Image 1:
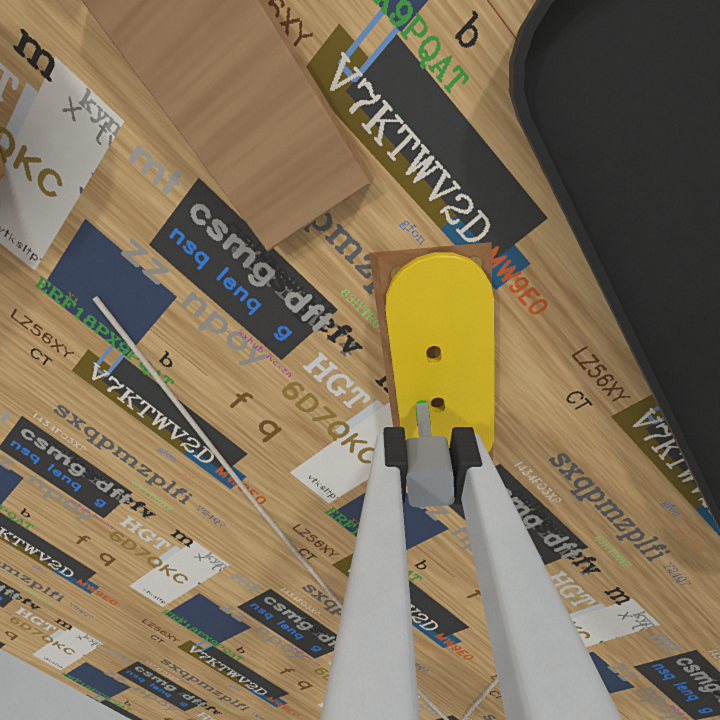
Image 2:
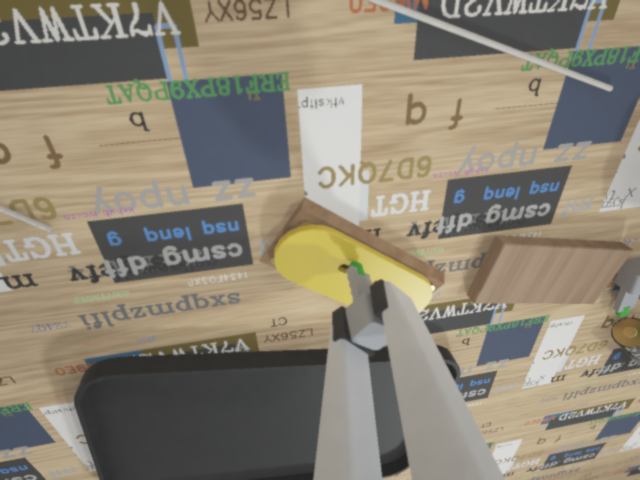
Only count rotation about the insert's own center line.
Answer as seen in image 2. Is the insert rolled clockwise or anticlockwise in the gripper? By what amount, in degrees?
Anticlockwise, 7 degrees
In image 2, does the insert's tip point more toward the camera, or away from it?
Away
